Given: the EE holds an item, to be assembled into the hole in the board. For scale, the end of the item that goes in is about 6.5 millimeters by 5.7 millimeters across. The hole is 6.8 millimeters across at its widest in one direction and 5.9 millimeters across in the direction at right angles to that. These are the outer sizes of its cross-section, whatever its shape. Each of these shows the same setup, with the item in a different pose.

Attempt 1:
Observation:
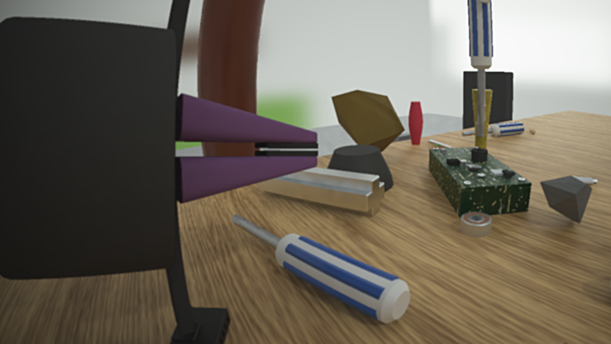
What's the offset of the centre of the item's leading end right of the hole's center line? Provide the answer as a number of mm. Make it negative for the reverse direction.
0.0
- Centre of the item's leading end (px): [480, 136]
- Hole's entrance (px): [479, 150]
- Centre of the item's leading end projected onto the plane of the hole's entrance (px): [479, 150]
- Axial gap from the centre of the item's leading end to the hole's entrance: 11.4 mm

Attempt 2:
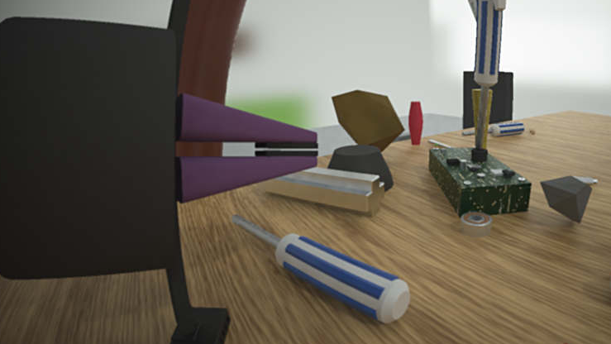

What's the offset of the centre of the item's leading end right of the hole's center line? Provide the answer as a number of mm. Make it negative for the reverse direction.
-1.0
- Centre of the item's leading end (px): [478, 148]
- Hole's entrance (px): [479, 150]
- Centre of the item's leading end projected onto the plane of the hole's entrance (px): [478, 149]
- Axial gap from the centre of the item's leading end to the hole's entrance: 0.8 mm

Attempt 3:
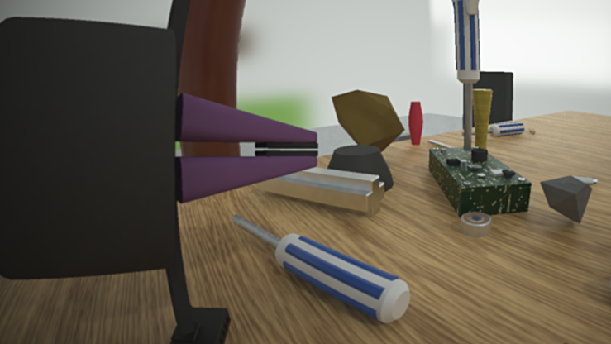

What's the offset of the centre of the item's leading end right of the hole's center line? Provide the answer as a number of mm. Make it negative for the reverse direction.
-10.3
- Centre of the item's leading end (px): [467, 150]
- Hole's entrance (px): [479, 150]
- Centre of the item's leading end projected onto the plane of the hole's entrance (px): [467, 150]
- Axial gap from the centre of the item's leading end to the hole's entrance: 0.4 mm

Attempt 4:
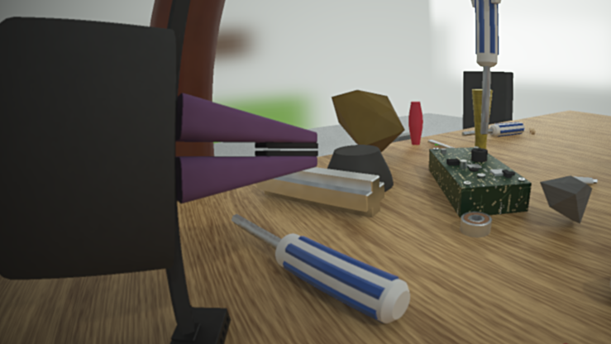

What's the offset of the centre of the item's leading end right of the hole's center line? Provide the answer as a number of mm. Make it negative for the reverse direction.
3.2
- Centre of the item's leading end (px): [484, 134]
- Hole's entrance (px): [479, 150]
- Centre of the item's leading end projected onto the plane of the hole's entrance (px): [483, 150]
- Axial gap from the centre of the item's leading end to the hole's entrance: 13.9 mm

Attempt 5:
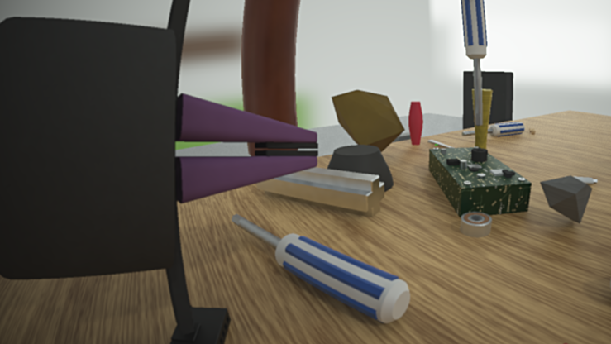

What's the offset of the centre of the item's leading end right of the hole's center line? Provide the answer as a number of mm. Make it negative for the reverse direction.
-1.6
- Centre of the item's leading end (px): [478, 125]
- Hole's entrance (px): [479, 150]
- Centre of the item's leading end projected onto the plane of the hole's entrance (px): [477, 148]
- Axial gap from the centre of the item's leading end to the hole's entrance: 20.2 mm
